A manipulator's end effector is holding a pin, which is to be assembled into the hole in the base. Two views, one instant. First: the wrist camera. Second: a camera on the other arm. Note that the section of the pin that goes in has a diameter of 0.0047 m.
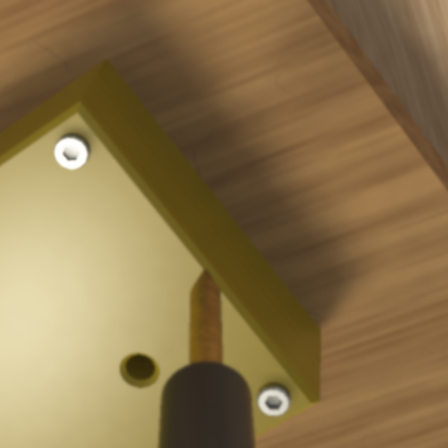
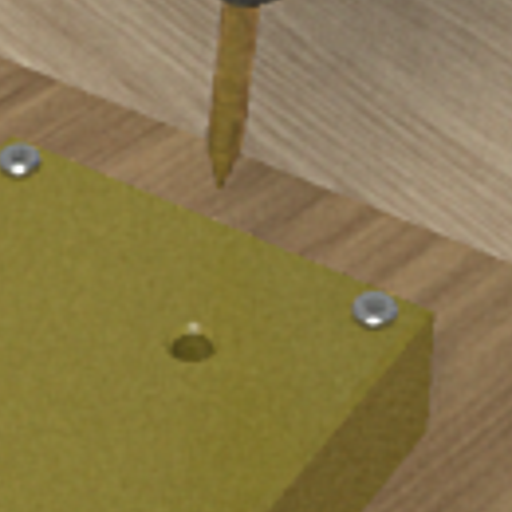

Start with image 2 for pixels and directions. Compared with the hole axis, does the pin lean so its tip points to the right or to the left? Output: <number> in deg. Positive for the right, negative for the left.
-6
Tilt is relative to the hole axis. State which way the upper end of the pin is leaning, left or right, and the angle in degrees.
Right, 6 degrees
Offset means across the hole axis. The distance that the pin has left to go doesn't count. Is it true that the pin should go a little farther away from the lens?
No
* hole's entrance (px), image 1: (139, 370)
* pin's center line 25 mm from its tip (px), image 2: (238, 27)
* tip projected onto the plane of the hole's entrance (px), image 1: (207, 258)
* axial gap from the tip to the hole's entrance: 4 mm
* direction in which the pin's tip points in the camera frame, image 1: [-0.02, -0.30, 0.95]
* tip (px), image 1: (205, 270)
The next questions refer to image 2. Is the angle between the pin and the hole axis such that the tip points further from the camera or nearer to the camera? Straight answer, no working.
nearer
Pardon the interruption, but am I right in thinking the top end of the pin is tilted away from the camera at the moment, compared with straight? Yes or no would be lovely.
Yes
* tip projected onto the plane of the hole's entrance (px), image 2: (219, 211)
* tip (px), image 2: (219, 188)
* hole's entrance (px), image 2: (192, 342)
